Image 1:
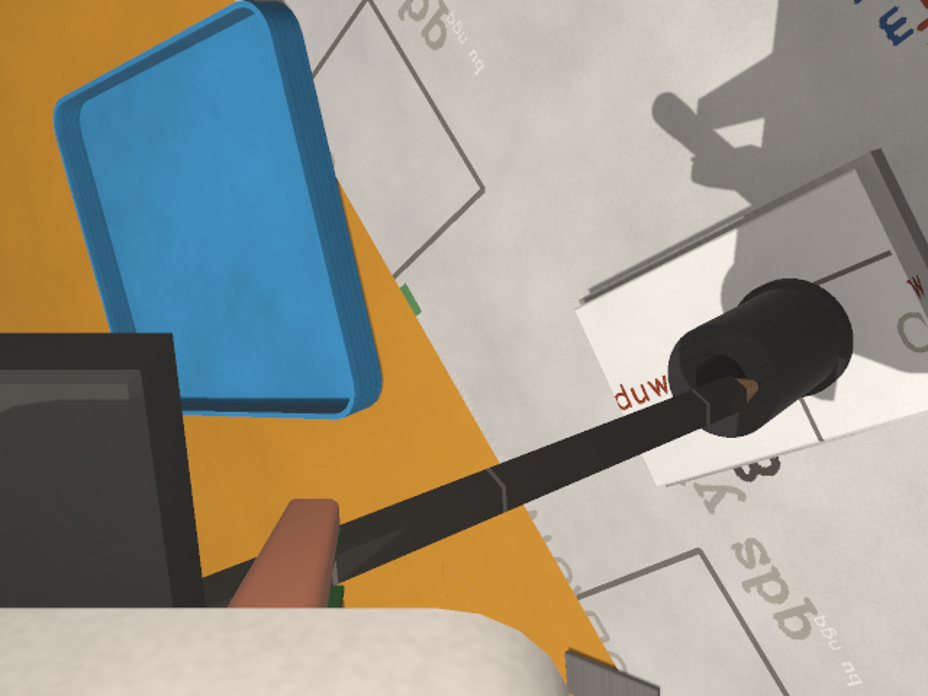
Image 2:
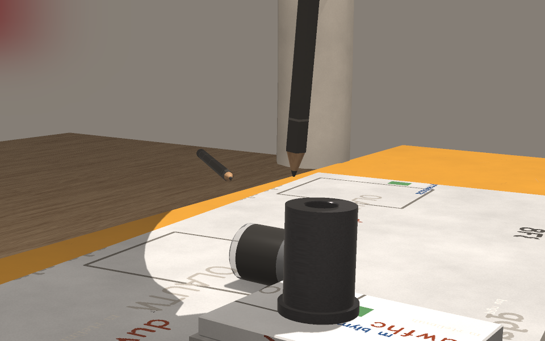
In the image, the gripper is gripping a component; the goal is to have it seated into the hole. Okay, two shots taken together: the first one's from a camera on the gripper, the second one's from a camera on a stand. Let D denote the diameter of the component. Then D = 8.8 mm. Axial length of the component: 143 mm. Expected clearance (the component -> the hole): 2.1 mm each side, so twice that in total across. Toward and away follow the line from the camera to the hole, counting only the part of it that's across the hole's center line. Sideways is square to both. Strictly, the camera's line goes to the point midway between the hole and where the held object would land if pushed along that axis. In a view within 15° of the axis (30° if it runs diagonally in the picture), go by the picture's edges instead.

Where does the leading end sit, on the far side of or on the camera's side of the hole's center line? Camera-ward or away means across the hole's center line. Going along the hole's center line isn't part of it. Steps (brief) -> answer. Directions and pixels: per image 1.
Image 1: leading end at [760, 383], hole at [720, 381]
Image 2: leading end at [293, 176], hole at [321, 204]
Let g be the gap along the axis, d the offset away from image 1's camera, and s the offset downward in image 1
s ≈ 5.0 mm
In image 1 it looks -6.8 mm out along the axis: 0.53 g + 0.85 d - 0.02 s = -6.8
In image 2 it looks 10.5 mm out along the axis: 0.98 g - 0.06 d + 0.19 s = 10.5
Solving: g = 8.9 mm, d = -13.4 mm
Final answer: Camera's side
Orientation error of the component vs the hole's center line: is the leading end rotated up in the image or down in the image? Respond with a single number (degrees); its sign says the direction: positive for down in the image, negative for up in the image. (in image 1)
7
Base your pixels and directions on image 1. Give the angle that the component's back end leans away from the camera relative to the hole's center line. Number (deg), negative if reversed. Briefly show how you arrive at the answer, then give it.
If it were straight, the component would be seen about 30° from end-on
It's seen about 37° from end-on
Its back end leans 37 - 30 = 7° away from the camera, so its leading end points towards the camera
Final answer: 7
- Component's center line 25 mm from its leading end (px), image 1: [687, 412]
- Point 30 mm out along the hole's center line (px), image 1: [654, 422]
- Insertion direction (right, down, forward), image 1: [0.66, -0.26, 0.70]
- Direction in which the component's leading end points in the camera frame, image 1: [0.77, -0.21, 0.60]
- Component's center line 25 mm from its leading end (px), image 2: [299, 113]
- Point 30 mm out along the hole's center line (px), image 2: [324, 125]
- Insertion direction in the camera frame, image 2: [-0.02, 0.99, 0.16]
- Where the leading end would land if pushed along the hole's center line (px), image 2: [293, 198]
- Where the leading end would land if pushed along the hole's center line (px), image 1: [777, 371]
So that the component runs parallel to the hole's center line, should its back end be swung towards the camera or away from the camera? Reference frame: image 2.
Away
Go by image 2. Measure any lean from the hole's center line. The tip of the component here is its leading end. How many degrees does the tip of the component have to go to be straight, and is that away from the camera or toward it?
9°, toward the camera
